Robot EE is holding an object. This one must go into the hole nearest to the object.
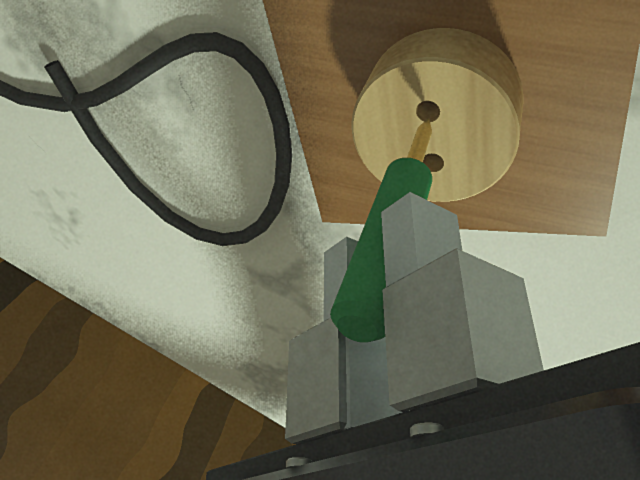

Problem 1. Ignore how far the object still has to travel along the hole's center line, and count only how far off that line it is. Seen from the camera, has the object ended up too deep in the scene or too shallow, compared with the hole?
Too deep

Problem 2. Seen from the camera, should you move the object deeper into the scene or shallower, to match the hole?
Shallower

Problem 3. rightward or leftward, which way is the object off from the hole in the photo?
rightward

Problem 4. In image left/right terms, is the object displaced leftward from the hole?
No
